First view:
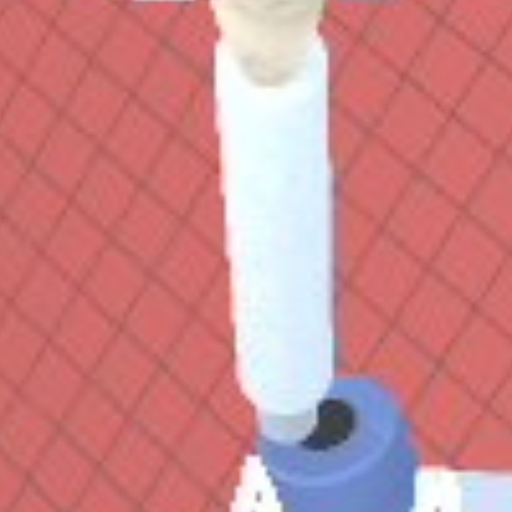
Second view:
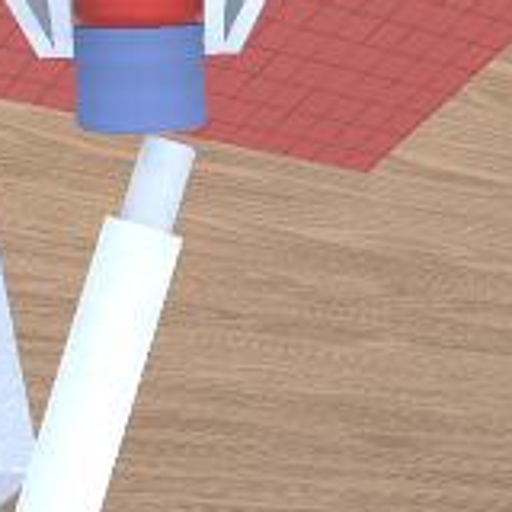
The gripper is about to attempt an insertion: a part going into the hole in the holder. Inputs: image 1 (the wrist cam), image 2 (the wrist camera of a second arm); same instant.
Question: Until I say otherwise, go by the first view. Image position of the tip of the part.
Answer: x=287, y=417
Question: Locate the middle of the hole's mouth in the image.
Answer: x=324, y=424
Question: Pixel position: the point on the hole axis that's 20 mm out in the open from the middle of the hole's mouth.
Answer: x=243, y=225
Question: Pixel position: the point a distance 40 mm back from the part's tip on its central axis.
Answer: x=273, y=117
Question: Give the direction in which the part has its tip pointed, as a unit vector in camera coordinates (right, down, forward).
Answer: [0.01, 0.48, 0.88]
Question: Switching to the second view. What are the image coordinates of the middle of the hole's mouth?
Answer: x=141, y=126
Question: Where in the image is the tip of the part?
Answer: x=170, y=142
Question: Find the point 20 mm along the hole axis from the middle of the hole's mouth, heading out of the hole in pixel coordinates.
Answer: x=147, y=372
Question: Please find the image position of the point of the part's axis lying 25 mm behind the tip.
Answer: x=76, y=447
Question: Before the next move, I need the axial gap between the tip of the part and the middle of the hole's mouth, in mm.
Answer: 1.2 mm
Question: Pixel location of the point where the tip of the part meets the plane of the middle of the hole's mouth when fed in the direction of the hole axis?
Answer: x=169, y=126
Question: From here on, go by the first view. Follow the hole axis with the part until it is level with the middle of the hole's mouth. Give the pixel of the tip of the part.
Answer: x=292, y=428
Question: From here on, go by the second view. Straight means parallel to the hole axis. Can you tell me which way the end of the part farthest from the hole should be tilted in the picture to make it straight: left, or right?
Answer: Right
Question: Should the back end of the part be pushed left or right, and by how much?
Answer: Right, 18°
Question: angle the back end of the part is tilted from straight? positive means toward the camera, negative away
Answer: +12°
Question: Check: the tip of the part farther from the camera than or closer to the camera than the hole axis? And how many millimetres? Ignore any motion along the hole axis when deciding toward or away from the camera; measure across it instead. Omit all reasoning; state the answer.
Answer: closer, 0.6 mm
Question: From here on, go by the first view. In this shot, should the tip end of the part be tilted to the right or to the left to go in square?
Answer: It should be tilted to the right.
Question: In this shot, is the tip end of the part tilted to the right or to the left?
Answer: It's tilted to the left.
